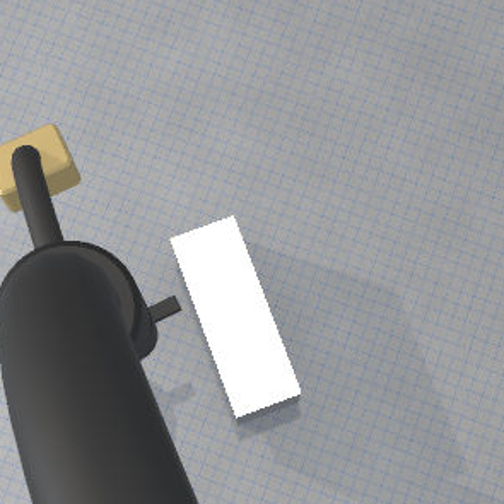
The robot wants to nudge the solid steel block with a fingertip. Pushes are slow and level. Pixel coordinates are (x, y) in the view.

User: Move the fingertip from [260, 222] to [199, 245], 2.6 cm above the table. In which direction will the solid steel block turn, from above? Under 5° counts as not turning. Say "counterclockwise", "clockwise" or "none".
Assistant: counterclockwise
